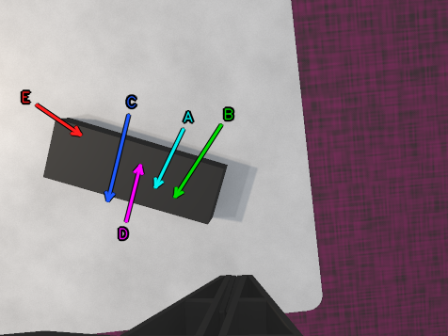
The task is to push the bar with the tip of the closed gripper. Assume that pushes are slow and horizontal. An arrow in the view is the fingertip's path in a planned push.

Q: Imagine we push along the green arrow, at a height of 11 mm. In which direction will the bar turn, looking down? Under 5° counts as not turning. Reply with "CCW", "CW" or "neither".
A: CW
